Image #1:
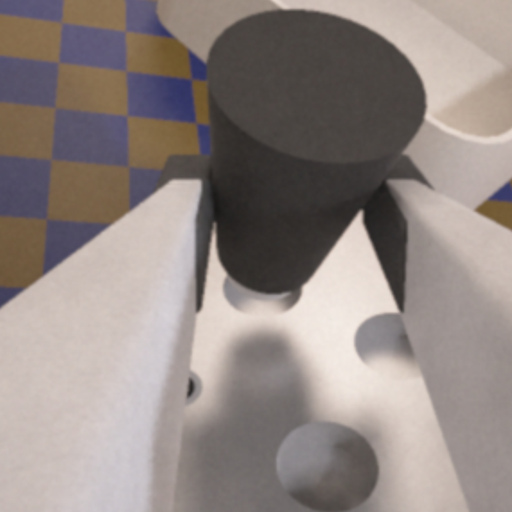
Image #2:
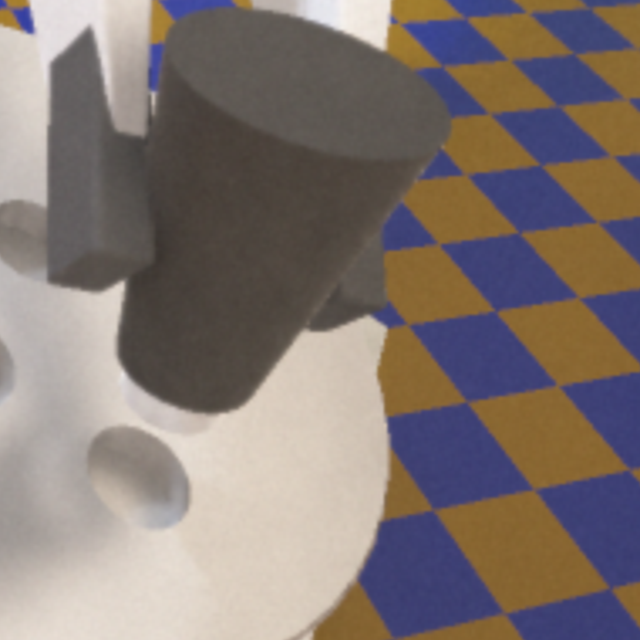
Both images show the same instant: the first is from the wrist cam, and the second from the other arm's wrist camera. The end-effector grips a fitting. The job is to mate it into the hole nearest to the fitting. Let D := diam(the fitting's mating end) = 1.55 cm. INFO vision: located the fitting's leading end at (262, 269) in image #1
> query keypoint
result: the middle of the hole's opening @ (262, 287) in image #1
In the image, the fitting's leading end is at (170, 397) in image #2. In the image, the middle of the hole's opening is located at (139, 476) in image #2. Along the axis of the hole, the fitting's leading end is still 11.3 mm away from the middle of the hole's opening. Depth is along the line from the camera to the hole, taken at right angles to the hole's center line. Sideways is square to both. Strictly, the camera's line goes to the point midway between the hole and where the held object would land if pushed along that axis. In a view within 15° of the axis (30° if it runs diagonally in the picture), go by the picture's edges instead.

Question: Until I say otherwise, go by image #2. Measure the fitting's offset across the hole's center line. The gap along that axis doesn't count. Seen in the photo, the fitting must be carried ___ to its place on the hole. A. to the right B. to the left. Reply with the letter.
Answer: A

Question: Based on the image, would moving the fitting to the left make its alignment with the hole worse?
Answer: Yes

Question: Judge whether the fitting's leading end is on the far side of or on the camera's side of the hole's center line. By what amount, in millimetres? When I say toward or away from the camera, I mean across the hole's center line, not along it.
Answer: Far side, 4.7 mm

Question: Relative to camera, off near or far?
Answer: Far

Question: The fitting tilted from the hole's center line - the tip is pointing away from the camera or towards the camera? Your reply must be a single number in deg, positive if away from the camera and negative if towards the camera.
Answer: -3

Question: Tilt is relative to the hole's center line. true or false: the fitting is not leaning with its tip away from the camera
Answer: true
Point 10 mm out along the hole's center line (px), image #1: (263, 252)
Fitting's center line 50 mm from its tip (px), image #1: (314, 89)
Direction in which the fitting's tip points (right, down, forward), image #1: [-0.15, 0.69, 0.71]
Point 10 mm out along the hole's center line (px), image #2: (173, 442)
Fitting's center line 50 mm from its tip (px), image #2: (300, 93)
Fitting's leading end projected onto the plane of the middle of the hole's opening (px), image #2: (132, 437)
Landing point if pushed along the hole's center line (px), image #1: (261, 309)

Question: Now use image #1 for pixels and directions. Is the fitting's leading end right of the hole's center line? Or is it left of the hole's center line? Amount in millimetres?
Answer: Left, 0.2 mm
